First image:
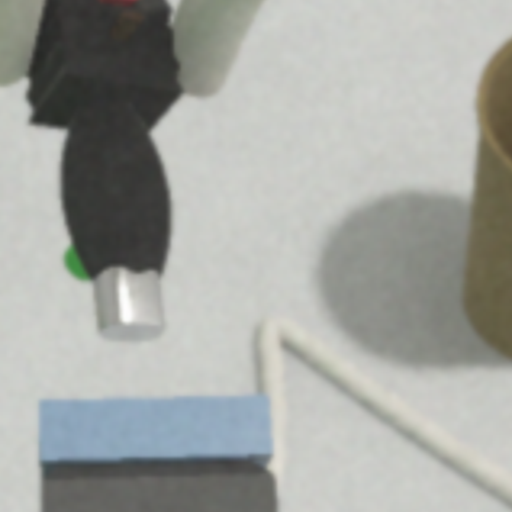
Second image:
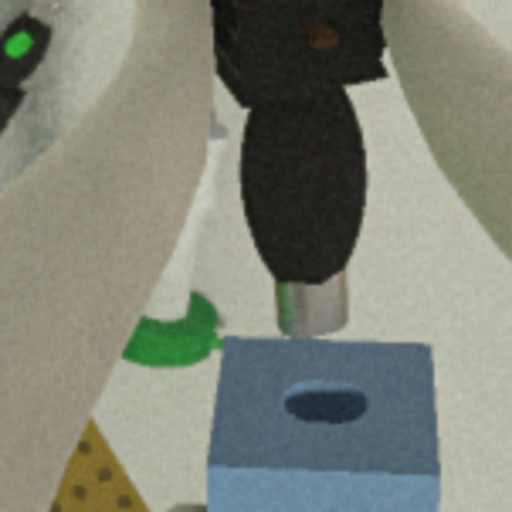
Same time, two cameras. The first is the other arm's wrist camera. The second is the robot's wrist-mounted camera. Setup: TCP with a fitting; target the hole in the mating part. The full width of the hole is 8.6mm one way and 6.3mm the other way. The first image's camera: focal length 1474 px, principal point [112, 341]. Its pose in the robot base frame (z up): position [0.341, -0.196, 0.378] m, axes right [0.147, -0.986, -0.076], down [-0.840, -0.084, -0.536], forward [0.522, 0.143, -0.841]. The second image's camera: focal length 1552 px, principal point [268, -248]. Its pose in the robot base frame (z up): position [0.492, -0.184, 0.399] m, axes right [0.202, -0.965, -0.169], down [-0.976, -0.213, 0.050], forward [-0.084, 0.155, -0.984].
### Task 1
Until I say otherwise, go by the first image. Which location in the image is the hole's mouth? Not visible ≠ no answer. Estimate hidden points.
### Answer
[147, 428]
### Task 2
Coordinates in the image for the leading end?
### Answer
[132, 332]
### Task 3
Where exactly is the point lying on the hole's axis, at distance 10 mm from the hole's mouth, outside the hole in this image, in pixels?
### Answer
[143, 339]
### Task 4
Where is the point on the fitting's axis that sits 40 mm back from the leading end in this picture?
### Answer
[94, 16]
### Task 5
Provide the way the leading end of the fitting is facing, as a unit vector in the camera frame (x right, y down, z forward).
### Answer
[0.10, 0.92, -0.37]
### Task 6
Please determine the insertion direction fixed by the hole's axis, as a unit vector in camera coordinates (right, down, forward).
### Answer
[0.04, 0.94, -0.35]
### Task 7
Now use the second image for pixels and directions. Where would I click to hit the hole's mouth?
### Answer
[325, 401]
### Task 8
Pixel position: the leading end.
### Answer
[313, 322]
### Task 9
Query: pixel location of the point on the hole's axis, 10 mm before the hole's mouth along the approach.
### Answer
[326, 316]
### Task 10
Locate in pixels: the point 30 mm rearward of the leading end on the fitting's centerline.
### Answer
[295, 46]
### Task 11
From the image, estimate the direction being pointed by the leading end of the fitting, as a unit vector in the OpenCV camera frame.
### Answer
[0.06, 0.97, 0.23]
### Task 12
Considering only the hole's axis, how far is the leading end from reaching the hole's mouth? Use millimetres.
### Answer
10.2 mm
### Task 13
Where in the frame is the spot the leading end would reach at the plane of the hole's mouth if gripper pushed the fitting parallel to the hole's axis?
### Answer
[312, 409]
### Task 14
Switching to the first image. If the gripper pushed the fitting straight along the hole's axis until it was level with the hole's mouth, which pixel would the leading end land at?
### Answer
[136, 424]
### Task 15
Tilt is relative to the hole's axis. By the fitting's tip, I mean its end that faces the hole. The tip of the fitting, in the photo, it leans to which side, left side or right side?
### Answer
right
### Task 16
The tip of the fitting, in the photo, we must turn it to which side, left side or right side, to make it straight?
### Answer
left
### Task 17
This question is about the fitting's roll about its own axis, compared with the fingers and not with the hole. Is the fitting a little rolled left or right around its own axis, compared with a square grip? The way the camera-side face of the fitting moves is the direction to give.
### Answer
Right
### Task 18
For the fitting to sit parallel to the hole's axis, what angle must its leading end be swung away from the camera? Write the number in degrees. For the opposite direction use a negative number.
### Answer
1
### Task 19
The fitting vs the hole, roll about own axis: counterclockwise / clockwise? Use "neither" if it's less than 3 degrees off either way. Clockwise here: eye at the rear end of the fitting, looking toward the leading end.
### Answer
Counterclockwise
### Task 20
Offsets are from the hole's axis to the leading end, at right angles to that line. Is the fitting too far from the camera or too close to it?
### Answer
Too close to the camera, by 1.4 mm.
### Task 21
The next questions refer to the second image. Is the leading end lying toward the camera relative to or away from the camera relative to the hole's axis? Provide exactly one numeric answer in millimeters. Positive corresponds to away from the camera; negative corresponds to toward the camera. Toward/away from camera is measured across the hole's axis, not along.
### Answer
-1.3
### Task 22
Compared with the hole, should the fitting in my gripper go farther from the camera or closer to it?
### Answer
It should go farther from the camera.
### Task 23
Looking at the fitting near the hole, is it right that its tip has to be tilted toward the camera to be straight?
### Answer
No
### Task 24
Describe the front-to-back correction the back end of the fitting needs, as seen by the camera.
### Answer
Leaning toward the camera
